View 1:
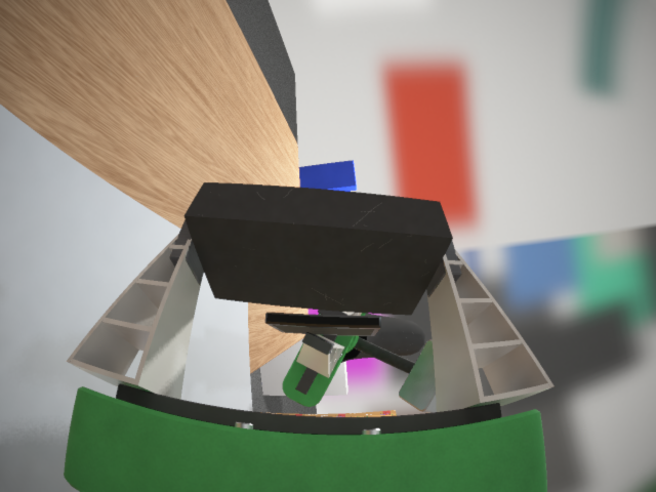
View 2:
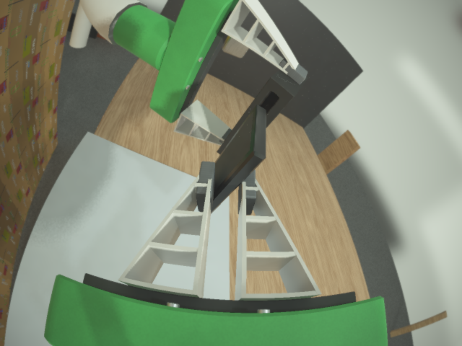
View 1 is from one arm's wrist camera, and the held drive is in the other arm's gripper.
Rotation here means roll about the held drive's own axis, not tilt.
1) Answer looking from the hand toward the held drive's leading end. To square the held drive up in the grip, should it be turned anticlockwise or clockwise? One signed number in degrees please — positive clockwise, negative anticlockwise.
-25

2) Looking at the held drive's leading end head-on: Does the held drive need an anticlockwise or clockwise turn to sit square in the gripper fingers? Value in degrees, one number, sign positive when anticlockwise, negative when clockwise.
-25
